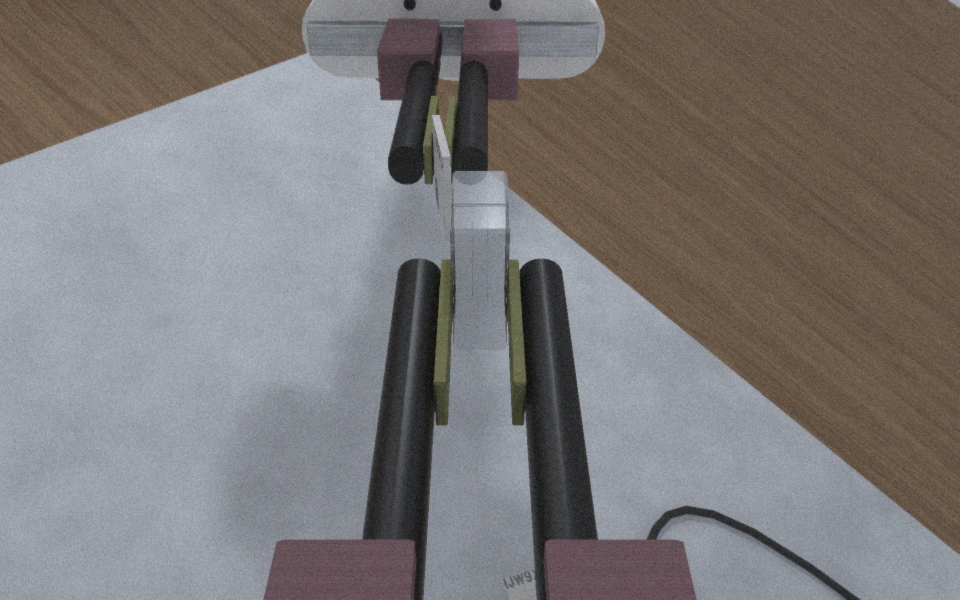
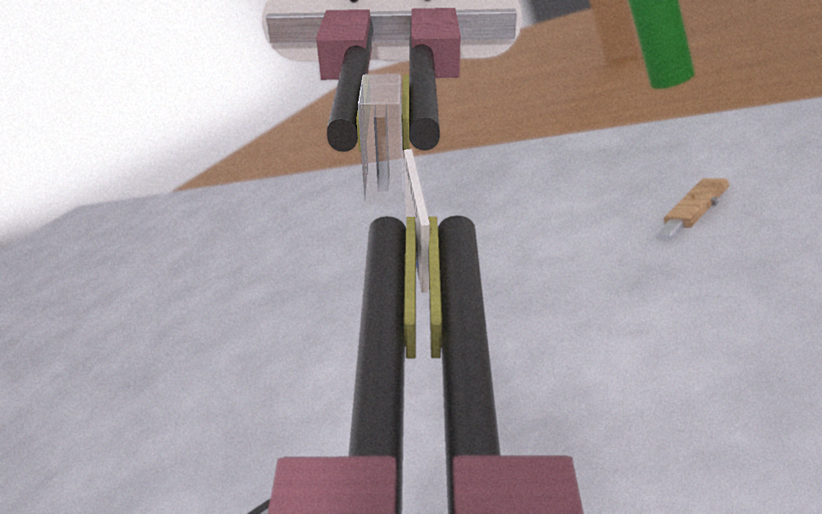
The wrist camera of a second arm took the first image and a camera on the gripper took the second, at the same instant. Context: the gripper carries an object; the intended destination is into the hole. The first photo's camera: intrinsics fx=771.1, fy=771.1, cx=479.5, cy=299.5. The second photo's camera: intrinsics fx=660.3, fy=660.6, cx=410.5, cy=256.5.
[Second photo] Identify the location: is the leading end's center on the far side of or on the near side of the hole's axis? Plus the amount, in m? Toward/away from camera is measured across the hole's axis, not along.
Far side, 0.0005 m

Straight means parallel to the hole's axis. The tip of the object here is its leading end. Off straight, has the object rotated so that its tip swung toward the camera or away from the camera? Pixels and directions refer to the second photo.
Toward the camera

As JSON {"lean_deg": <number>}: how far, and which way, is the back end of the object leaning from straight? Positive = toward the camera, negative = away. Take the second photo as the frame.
{"lean_deg": -7.2}

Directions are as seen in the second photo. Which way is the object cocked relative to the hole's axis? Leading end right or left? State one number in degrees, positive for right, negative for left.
-8.1

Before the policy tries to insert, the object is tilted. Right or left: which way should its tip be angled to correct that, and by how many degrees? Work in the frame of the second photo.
Right, 8.1 degrees

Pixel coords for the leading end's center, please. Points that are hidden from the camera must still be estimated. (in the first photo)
(447, 200)

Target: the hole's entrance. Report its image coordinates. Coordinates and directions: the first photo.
(479, 232)

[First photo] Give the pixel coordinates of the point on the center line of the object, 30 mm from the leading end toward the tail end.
(437, 157)

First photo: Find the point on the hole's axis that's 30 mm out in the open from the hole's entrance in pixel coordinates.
(479, 168)

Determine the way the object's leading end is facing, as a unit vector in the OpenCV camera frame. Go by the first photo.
[0.13, 0.53, -0.84]

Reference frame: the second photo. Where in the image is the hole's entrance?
(381, 155)

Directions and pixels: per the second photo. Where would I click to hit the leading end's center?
(408, 183)

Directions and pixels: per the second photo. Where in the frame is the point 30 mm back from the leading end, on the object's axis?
(424, 255)

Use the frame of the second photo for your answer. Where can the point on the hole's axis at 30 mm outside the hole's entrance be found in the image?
(377, 207)

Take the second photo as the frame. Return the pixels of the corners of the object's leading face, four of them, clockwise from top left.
(404, 149), (411, 148), (412, 215), (405, 216)

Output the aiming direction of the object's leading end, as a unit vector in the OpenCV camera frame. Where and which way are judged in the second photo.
[-0.14, -0.69, 0.72]

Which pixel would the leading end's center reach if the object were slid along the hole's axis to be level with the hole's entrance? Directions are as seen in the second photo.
(408, 158)

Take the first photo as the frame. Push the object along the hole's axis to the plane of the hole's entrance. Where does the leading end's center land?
(445, 235)
